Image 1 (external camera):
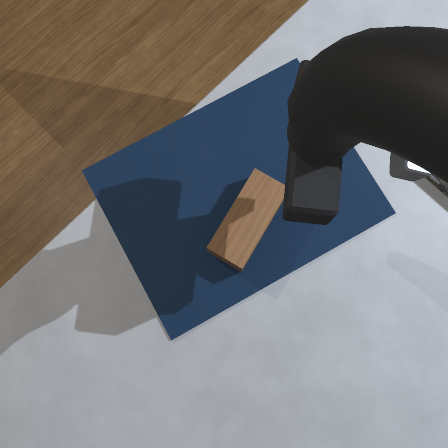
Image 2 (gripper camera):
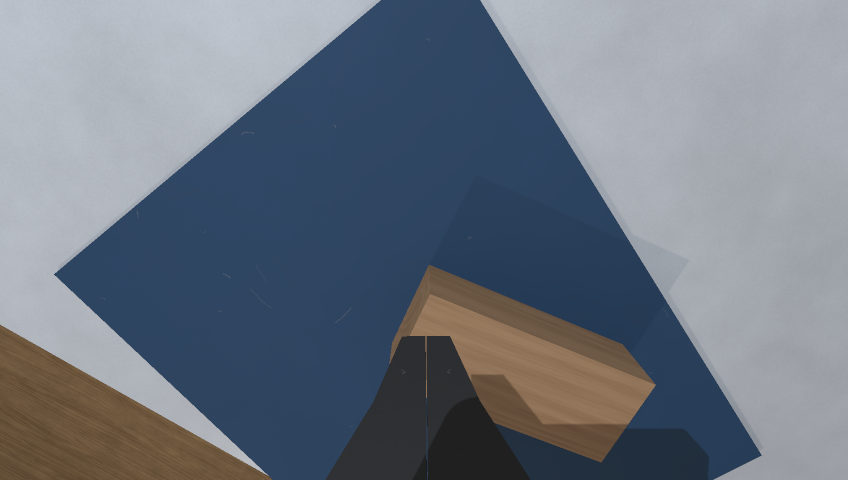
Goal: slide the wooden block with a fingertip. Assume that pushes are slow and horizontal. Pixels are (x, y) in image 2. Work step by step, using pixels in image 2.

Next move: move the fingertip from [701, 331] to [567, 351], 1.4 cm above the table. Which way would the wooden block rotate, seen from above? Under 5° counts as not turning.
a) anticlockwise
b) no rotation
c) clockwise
Center of mass: [513, 362]
The line of the push goes through the center of mass.
The fingertip meets that side 57° from head-on, so it slides along it, and the force ends up left of the center of mass.
That turns it clockwise.
Answer: c
